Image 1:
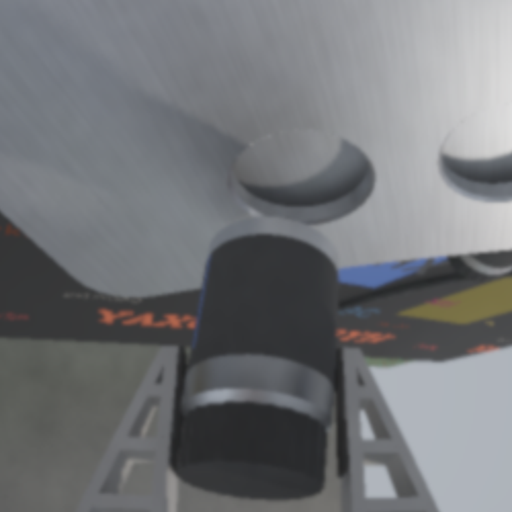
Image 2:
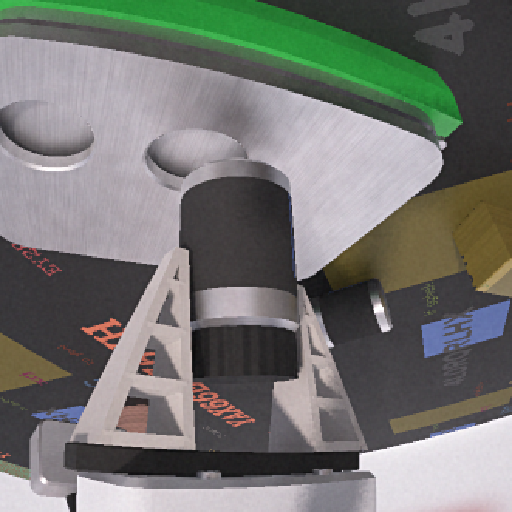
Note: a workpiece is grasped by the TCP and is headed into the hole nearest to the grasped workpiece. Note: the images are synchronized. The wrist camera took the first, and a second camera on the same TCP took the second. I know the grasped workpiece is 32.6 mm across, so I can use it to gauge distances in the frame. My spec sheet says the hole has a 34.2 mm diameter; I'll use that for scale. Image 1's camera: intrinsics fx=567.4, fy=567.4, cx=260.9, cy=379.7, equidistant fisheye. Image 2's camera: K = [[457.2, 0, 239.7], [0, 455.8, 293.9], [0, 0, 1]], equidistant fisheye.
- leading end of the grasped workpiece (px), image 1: [274, 253]
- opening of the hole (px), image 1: [301, 182]
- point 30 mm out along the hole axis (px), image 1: [305, 288]
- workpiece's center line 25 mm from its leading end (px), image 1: [264, 340]
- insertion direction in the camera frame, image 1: [0.01, -0.93, 0.36]
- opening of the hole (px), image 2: [196, 164]
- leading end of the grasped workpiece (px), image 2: [235, 182]
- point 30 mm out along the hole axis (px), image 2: [191, 245]
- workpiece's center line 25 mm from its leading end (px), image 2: [237, 260]
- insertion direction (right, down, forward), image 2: [0.01, -0.94, 0.35]
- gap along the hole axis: 12 mm
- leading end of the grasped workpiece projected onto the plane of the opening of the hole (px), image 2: [236, 151]
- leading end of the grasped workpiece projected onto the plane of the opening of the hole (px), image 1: [273, 215]

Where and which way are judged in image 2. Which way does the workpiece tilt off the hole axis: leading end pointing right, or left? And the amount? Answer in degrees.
2 degrees left

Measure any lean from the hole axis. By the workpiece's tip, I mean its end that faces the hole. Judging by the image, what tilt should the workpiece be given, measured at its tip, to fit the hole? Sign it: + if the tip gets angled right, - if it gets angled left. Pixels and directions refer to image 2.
2°

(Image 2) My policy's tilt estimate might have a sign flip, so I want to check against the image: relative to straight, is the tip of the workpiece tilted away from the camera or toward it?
The tip is tilted toward the camera.

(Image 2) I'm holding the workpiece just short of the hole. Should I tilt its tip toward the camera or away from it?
Away from the camera.

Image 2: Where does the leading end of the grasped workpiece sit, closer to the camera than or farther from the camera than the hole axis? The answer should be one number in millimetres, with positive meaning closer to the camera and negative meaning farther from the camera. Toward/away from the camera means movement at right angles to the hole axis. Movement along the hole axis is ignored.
8

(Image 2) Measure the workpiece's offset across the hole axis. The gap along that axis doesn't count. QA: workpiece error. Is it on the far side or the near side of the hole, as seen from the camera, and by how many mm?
Near side, 8 mm

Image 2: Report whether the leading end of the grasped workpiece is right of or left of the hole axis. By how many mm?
13 mm right

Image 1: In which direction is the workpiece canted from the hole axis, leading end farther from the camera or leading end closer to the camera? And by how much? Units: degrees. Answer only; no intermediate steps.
4 degrees farther

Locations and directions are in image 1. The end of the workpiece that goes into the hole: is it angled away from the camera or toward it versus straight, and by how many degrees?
Away from the camera, 4°
